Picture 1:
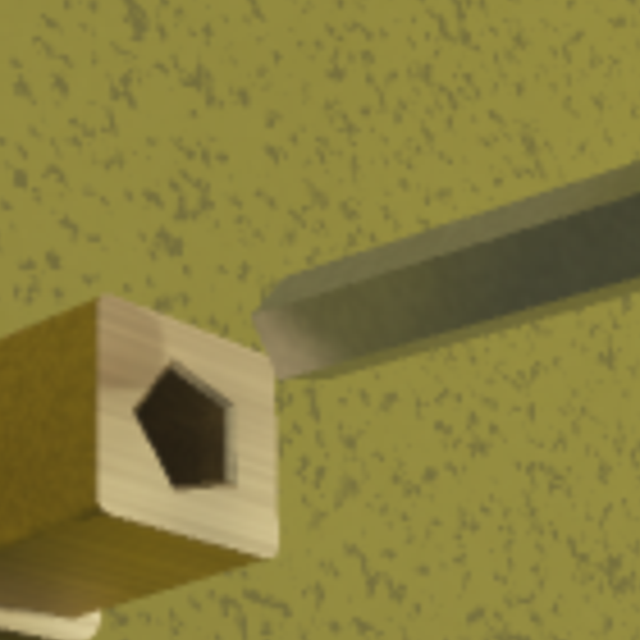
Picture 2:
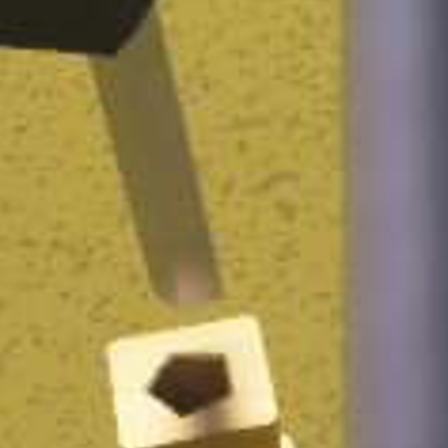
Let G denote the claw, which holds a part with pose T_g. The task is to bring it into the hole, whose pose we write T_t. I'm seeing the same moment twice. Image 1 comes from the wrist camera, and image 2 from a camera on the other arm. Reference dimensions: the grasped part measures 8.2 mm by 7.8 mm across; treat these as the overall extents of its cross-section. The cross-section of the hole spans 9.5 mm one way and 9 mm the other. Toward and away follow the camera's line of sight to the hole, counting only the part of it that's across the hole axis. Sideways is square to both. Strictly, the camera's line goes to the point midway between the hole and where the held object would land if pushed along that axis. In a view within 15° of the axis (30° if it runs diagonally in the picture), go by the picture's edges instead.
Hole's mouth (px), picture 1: (191, 429)
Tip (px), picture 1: (293, 334)
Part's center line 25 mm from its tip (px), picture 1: (550, 256)
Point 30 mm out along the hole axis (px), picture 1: (503, 316)
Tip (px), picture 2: (191, 287)
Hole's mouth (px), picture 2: (190, 380)
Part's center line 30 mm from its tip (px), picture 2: (143, 96)
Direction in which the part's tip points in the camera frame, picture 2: [0.12, 0.67, 0.73]
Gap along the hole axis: 9 mm
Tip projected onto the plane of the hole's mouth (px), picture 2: (201, 341)
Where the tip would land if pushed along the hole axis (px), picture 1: (210, 365)
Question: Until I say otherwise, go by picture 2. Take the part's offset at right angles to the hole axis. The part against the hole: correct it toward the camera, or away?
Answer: toward the camera
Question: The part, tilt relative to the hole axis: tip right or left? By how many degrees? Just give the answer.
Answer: Right, 3°
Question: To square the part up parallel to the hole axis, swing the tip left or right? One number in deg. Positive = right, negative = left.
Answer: -3
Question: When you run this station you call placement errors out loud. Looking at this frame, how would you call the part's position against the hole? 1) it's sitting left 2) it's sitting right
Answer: 2
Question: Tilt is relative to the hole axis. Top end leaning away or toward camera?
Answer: toward
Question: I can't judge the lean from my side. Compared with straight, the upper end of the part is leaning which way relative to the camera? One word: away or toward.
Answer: toward
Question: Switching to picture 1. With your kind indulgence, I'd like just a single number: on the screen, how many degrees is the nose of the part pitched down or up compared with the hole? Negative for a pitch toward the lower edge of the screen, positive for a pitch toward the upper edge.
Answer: +3°
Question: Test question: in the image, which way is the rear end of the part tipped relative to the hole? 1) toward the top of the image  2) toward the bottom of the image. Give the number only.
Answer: 2
